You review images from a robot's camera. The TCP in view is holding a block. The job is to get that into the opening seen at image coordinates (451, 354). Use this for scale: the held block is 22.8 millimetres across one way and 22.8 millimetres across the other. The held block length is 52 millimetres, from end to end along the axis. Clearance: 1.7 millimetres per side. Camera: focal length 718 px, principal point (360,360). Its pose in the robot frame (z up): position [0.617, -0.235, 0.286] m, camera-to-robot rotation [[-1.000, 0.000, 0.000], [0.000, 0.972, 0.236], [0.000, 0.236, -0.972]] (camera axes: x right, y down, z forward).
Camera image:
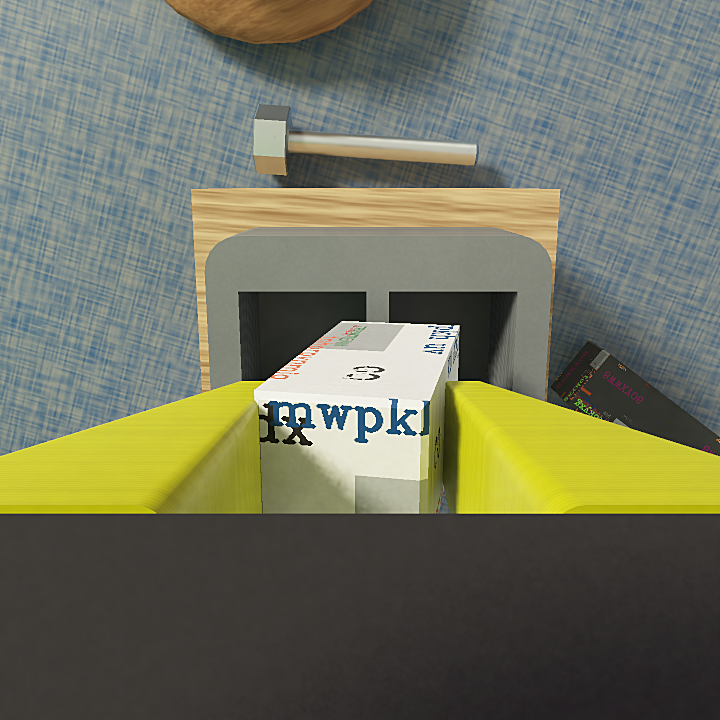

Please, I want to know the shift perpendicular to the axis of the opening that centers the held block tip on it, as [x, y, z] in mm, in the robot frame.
[-11.2, -3.1, 0.0]
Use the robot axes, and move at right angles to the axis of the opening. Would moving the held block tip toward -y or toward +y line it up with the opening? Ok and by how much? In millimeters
3.1 mm -y
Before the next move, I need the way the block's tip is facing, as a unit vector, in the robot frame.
[-0.21, 0.00, -0.98]
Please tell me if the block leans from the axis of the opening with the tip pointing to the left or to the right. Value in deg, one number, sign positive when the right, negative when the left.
12
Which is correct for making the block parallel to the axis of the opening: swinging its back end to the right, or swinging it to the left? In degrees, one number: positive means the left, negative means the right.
-12
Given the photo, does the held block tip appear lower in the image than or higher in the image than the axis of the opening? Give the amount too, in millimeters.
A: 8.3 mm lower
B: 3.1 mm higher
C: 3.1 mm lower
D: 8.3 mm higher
C
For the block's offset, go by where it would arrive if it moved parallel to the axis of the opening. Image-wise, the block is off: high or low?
Low
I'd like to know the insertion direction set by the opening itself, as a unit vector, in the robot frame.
[0.00, 0.00, -1.00]
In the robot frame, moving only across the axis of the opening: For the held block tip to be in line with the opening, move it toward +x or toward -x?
-x
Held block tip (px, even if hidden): (399,379)
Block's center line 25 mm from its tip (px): (376,418)
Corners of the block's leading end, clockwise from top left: (347,325), (454,329), (451,433), (348,426)
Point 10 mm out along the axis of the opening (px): (457,365)
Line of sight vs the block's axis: 17°
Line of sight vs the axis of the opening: 15°
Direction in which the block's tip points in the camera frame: [0.21, -0.23, 0.95]
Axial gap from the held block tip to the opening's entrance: 8.8 mm
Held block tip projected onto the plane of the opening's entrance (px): (397,368)
